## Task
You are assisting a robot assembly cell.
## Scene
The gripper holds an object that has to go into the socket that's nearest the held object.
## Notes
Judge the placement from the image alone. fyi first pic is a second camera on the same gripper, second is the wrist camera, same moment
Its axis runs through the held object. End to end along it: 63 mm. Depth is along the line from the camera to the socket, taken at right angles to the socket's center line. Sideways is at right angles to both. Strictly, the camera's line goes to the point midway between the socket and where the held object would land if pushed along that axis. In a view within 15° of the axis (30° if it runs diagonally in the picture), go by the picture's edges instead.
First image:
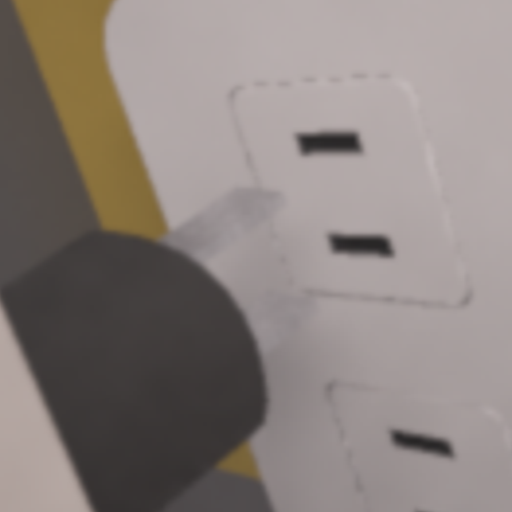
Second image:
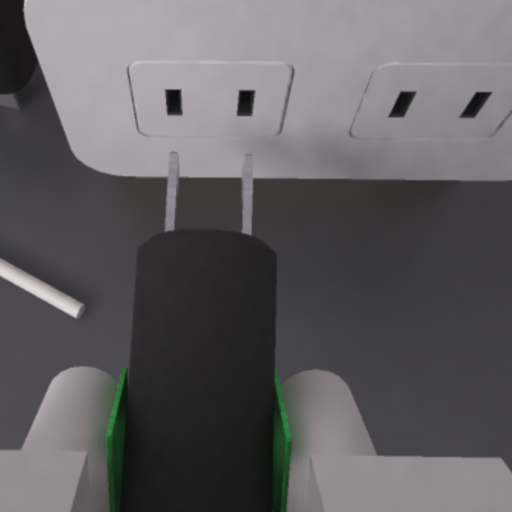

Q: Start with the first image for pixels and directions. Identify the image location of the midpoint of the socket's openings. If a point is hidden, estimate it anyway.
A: [344, 195]
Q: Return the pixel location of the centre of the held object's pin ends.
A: [280, 247]
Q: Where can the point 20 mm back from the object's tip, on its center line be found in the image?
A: [144, 345]
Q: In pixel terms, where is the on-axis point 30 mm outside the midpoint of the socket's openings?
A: [184, 352]
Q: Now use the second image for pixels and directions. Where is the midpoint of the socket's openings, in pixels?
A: [209, 103]
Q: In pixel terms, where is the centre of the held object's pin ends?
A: [211, 159]
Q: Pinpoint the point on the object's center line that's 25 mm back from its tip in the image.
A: [204, 301]
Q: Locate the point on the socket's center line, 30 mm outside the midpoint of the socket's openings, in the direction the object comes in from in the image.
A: [207, 260]
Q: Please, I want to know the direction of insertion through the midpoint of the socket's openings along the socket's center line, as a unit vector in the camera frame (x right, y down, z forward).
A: [0.02, -0.94, 0.35]
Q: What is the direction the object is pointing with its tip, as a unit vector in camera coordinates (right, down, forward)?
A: [0.05, -0.98, 0.20]
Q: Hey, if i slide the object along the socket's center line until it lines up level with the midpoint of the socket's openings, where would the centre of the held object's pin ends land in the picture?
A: [211, 109]
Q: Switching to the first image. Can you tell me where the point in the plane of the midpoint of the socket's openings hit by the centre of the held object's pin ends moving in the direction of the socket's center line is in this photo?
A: [330, 197]
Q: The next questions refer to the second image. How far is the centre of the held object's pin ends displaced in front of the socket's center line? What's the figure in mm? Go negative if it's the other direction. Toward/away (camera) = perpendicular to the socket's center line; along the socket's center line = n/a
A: -1.8
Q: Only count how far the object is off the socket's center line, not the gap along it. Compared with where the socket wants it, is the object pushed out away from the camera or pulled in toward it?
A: Pushed out
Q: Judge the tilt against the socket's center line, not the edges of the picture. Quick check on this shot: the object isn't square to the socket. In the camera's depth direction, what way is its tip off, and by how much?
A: Toward the camera, 9°
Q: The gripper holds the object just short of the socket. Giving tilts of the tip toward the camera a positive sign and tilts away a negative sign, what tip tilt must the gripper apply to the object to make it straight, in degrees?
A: -9°
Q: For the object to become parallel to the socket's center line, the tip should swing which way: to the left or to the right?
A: left
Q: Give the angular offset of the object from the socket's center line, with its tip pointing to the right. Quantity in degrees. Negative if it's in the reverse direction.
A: 2
